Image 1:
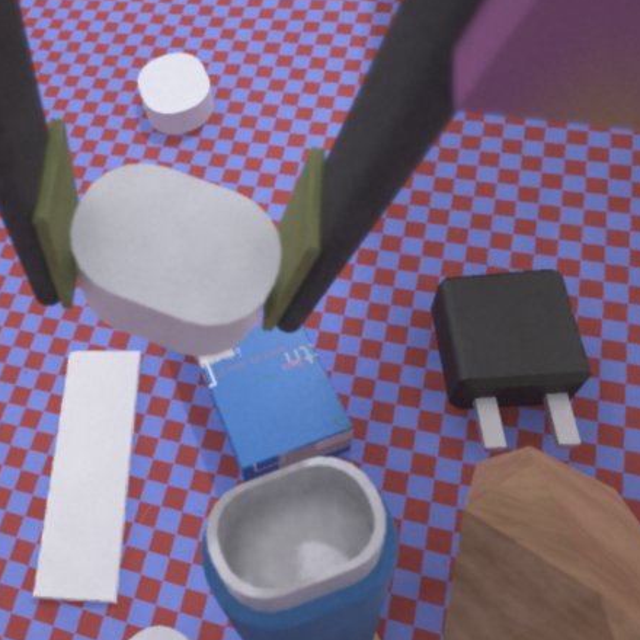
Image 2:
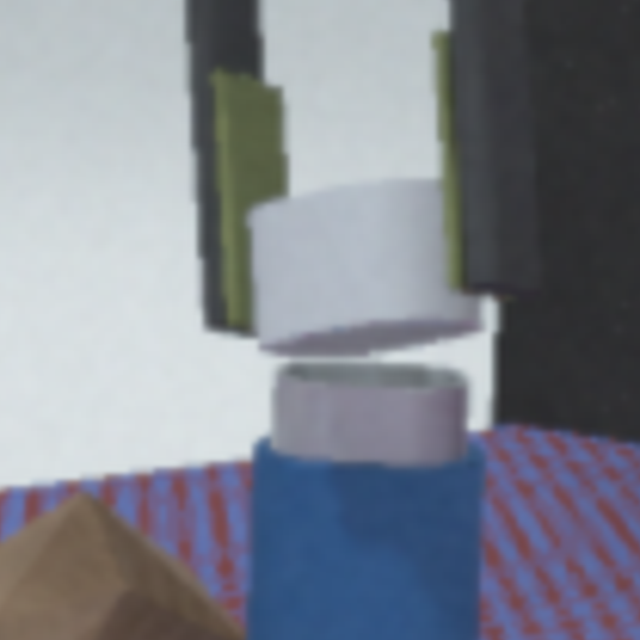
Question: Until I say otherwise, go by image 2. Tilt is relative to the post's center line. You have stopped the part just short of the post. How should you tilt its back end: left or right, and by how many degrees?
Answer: Right, 6°

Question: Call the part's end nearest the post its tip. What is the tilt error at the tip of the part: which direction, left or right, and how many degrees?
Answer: Right, 6°

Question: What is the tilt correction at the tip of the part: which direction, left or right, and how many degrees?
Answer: Left, 6°

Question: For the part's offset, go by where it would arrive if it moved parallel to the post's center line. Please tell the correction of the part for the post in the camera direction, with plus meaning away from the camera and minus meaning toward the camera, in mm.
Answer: +47.6 mm

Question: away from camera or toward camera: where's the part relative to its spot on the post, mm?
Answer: toward camera, 47.6 mm

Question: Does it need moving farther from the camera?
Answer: Yes.

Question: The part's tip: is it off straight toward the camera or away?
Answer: Toward, by 19°.
